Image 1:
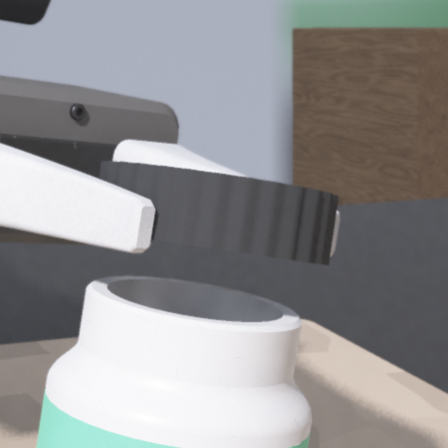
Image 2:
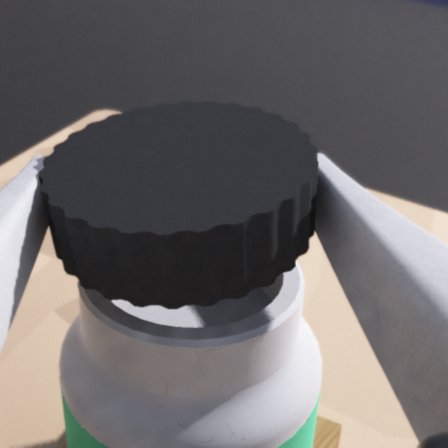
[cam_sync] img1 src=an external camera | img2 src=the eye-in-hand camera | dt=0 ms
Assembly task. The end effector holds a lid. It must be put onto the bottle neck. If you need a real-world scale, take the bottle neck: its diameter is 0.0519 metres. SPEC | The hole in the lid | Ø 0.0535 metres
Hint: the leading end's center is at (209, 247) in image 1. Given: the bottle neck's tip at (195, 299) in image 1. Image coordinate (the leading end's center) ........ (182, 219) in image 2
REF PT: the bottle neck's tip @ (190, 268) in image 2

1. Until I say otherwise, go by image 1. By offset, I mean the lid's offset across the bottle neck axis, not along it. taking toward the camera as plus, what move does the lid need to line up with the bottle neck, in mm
+1 mm
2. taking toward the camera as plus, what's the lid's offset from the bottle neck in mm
-1 mm
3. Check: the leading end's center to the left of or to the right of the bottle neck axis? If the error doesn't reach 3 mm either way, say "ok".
ok
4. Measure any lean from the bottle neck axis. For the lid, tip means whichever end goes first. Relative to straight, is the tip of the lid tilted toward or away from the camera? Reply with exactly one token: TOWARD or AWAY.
TOWARD
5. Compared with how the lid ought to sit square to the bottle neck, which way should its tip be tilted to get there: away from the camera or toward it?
Away from the camera
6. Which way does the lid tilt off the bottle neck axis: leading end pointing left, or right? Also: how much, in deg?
1° right
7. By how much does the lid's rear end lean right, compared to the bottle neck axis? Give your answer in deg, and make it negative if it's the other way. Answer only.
-1
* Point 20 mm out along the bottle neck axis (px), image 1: (208, 217)
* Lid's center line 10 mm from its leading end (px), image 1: (215, 205)
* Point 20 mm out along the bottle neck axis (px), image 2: (191, 189)
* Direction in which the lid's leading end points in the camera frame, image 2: [0.08, 0.86, 0.51]
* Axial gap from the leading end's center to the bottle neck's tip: 13 mm
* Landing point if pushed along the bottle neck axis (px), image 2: (182, 268)
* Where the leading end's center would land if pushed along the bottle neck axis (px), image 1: (201, 299)
